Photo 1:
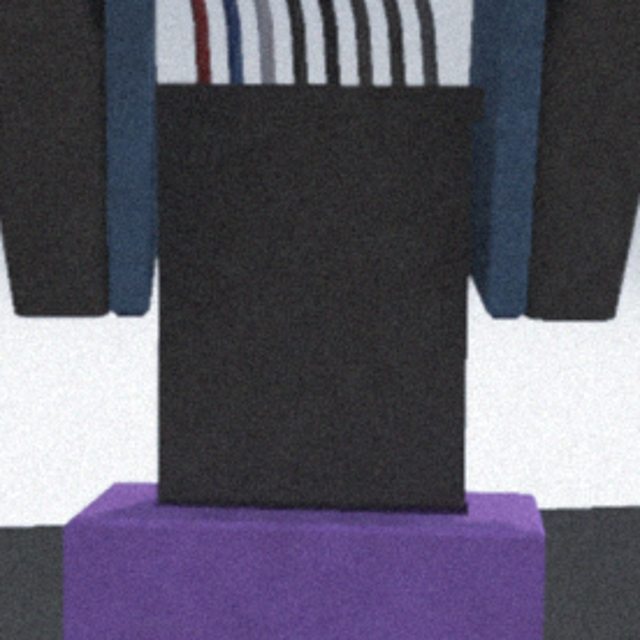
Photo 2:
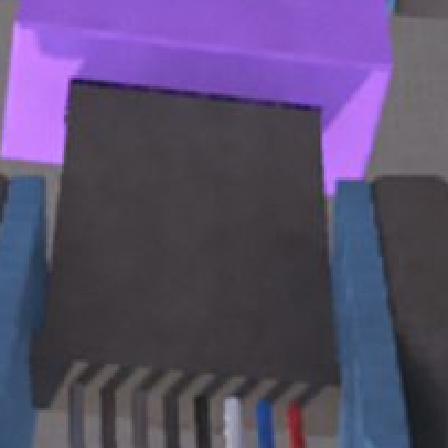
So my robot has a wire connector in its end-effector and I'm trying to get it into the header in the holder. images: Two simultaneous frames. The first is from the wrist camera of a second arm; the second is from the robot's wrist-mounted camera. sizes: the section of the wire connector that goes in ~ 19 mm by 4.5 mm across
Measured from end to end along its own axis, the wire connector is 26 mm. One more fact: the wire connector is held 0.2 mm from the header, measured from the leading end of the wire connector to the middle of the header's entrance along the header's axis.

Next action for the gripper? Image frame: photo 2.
It's lined up and straight, so push it straight in.
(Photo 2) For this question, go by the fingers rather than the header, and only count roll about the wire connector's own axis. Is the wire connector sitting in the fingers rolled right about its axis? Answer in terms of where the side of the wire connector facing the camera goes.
Yes
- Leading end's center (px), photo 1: x=313, y=500
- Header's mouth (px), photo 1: x=313, y=503
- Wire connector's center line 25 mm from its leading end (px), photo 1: x=317, y=98
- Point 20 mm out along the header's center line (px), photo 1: x=318, y=183
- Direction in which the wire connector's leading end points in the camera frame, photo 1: [-0.01, 1.00, 0.08]
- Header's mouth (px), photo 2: x=192, y=115
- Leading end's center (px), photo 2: x=192, y=117
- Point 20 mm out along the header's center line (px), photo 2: x=185, y=323
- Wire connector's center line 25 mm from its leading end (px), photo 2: x=185, y=388
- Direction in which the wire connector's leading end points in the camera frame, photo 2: [-0.01, -0.55, 0.84]
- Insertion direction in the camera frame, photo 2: [0.00, -0.54, 0.84]
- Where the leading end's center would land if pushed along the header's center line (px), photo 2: x=192, y=115
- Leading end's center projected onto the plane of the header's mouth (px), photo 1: x=313, y=503
